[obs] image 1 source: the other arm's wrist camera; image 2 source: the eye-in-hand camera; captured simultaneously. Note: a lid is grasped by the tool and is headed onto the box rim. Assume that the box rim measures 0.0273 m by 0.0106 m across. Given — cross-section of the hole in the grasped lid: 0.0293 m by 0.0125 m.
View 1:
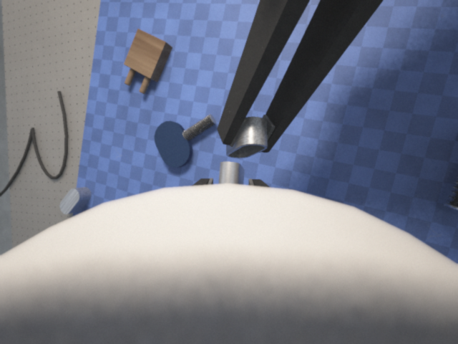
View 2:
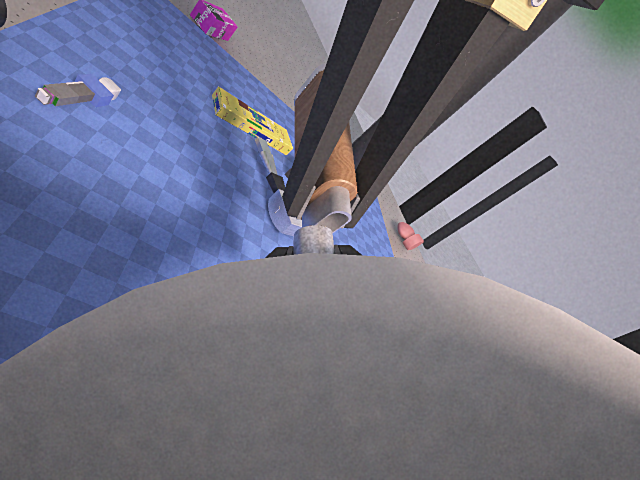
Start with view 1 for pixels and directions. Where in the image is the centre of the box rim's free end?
(233, 166)
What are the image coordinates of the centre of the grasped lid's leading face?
(245, 152)
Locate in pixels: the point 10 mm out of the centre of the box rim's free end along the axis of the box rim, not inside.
(234, 149)
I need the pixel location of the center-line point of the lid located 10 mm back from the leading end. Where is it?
(245, 135)
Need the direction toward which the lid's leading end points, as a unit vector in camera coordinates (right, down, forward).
[-0.01, 0.98, -0.18]
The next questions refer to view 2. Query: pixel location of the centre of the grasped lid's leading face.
(311, 244)
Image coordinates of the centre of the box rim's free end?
(326, 227)
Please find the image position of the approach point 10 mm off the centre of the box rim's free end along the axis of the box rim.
(327, 247)
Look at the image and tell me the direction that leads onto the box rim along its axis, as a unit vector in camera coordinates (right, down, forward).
[-0.04, -0.85, 0.52]
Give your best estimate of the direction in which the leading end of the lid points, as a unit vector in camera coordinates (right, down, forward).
[-0.09, -0.88, 0.46]
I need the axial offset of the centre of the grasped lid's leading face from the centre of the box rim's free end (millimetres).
9.1
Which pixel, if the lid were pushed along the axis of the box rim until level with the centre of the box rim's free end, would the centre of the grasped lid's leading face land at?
(311, 226)
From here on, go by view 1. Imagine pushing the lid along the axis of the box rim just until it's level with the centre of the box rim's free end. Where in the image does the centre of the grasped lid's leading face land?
(244, 167)
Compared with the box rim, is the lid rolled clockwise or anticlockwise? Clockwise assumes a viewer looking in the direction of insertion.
anticlockwise
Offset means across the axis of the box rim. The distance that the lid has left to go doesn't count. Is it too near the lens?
No
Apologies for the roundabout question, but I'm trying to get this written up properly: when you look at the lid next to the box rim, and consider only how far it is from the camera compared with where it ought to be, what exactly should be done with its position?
Move it closer to the camera
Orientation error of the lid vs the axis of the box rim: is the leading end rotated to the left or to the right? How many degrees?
4° right
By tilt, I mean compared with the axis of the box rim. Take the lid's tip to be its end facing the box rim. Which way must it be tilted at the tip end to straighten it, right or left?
left
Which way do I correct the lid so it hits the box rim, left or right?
left
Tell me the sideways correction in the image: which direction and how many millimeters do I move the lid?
Left, 6.3 mm
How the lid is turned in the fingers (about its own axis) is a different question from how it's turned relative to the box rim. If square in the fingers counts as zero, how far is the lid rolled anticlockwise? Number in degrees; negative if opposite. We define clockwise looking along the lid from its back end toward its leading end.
-5
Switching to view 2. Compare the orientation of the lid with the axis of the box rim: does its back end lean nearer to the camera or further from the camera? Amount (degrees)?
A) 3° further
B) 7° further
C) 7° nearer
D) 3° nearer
A
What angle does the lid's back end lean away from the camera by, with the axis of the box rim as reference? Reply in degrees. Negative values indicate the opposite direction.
3
